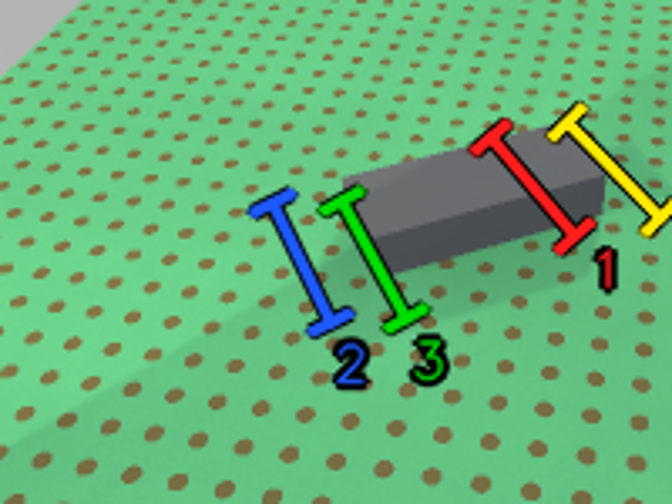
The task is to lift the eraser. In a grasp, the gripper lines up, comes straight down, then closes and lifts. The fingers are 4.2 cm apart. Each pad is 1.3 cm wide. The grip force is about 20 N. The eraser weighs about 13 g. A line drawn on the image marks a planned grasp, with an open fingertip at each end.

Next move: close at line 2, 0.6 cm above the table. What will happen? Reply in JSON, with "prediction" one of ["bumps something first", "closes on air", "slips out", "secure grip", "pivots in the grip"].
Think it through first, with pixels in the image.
Open fingertips: (272, 203) and (330, 322)
Way in: clear.
Between the pads: nothing. They close 0.7 cm to the side of it.
Answer: {"prediction": "closes on air"}
